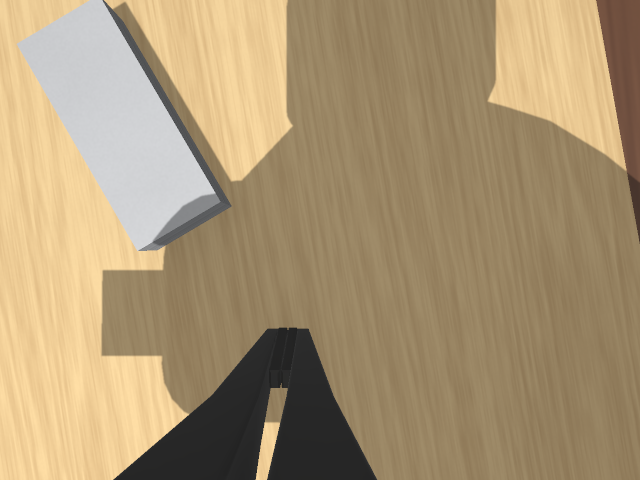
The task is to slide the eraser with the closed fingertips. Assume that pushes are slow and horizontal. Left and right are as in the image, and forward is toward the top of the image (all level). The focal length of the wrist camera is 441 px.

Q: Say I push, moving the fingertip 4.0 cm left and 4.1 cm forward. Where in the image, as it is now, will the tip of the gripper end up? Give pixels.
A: (139, 182)

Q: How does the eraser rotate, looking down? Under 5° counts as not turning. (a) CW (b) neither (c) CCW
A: a
